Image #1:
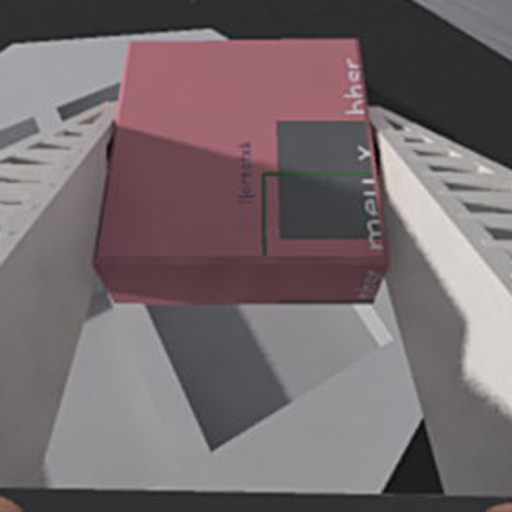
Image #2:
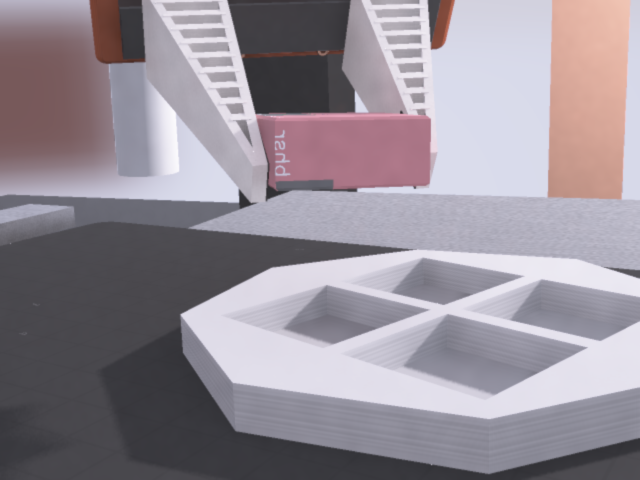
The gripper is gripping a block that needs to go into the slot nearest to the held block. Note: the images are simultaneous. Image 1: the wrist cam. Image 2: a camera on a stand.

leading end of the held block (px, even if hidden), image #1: (243, 190)
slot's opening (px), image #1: (253, 298)
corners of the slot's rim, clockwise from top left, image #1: (124, 260), (286, 180), (393, 339), (210, 452)
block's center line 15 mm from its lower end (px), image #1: (241, 152)
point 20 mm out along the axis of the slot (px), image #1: (255, 267)
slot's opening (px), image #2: (325, 312)
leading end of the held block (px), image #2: (333, 180)
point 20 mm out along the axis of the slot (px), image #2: (323, 254)
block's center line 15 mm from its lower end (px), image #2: (333, 133)
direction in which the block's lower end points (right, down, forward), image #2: [0.01, 0.98, 0.18]
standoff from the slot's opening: 45.4 mm
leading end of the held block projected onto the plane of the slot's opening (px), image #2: (338, 316)
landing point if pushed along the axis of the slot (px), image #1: (242, 275)
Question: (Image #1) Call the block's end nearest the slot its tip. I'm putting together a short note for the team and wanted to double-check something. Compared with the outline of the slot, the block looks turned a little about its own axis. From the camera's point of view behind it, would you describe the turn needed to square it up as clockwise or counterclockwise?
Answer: Counterclockwise
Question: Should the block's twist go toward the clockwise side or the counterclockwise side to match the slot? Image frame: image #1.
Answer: counterclockwise
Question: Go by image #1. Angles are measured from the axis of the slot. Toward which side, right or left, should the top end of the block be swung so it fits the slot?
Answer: right
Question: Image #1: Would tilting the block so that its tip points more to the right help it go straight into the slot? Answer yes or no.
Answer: no
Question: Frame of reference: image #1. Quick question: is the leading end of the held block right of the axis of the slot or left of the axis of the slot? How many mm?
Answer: 3.1 mm left
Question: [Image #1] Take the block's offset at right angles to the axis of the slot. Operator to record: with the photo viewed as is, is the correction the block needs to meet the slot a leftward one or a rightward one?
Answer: Rightward
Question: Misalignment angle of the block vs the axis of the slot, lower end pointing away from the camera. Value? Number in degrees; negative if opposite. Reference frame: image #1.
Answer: 1
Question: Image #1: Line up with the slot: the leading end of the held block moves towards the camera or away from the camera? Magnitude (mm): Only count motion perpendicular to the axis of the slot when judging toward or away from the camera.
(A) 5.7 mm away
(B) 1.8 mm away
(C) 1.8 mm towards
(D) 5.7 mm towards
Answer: D
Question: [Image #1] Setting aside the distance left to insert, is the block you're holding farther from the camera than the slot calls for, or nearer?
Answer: Farther
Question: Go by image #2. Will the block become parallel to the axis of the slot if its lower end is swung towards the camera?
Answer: no
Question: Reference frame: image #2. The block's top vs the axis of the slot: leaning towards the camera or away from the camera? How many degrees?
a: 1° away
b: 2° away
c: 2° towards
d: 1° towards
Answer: b
